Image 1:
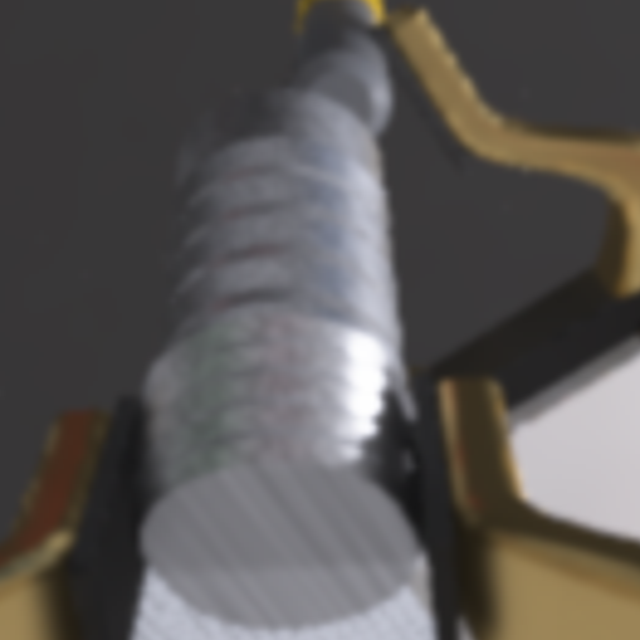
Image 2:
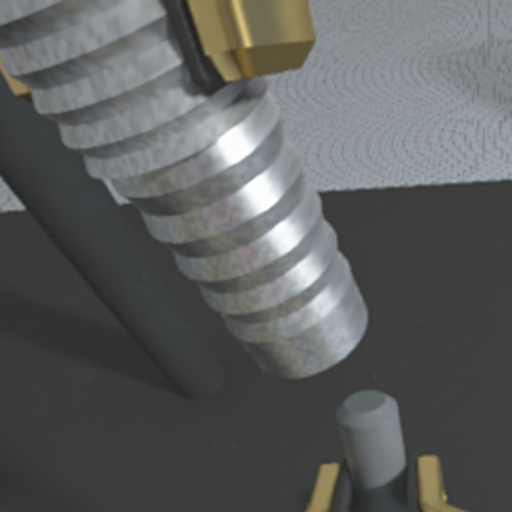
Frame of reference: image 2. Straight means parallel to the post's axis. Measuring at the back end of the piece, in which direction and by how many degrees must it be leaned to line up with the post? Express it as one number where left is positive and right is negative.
-13°
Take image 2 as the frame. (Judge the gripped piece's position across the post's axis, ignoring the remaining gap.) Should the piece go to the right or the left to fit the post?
It should go to the right.
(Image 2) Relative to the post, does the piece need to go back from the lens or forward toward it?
Forward toward the lens, 2.1 mm.
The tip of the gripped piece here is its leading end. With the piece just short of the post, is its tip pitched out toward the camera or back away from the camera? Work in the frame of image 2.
Back away from the camera
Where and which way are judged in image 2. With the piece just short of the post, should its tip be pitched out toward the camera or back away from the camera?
Out toward the camera
